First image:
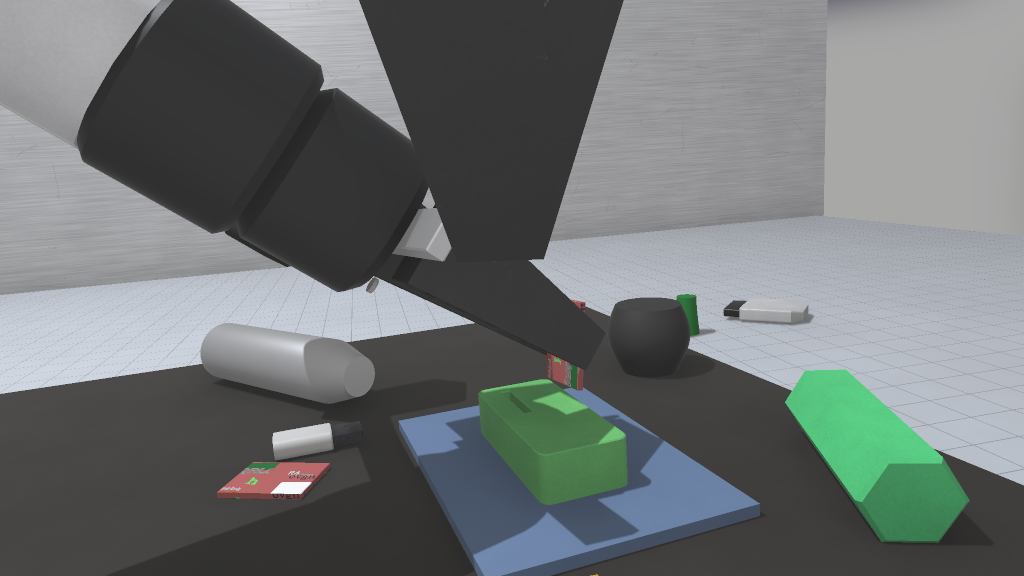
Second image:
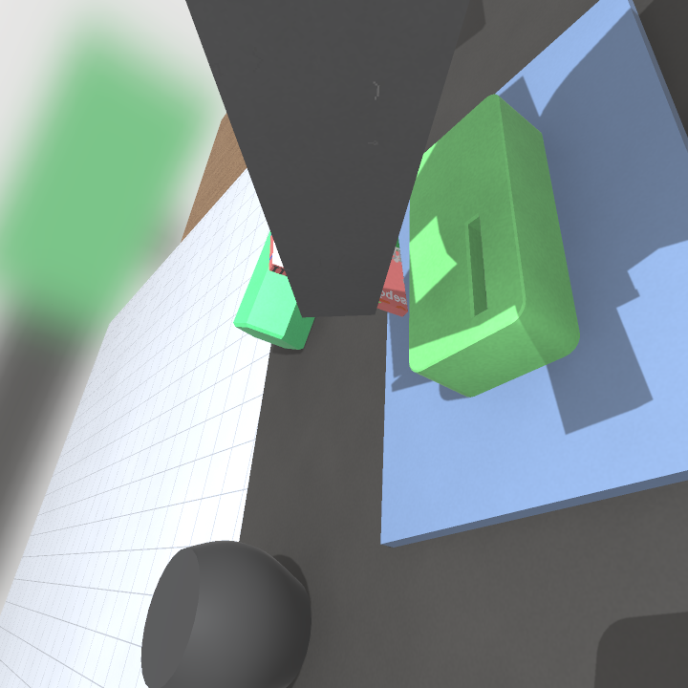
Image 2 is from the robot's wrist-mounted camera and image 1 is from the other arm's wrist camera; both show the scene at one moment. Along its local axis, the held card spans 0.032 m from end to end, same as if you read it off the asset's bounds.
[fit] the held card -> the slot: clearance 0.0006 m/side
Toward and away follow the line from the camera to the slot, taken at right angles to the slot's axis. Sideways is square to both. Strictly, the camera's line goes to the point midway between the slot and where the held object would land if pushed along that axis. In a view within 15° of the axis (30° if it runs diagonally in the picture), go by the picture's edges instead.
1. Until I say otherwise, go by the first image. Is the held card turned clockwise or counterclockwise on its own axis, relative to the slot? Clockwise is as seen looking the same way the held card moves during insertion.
counterclockwise
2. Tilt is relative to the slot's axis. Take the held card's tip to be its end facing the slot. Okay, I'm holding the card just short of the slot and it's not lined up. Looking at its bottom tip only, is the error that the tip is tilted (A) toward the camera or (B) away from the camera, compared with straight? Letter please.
A
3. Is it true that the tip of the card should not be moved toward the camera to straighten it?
Yes
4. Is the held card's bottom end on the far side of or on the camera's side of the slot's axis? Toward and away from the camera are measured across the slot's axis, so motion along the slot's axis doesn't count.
far side
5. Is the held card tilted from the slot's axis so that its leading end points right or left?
left
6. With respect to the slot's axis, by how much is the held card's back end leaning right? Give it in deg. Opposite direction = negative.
5
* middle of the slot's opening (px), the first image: (516, 400)
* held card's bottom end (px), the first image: (563, 383)
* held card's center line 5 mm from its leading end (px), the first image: (564, 370)
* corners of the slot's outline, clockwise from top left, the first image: (502, 391), (509, 390), (533, 410), (524, 412)
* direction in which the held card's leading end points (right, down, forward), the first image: [-0.02, 1.00, 0.09]
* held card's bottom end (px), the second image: (400, 273)
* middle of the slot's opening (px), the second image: (475, 262)
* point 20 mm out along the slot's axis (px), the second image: (403, 216)
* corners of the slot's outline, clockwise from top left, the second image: (466, 223), (477, 215), (485, 308), (472, 315)
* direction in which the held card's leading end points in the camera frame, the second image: [0.86, 0.27, 0.43]
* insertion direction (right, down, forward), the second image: [0.80, 0.37, 0.48]
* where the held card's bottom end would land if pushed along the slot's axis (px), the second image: (417, 283)
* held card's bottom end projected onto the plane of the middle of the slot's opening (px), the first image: (564, 396)
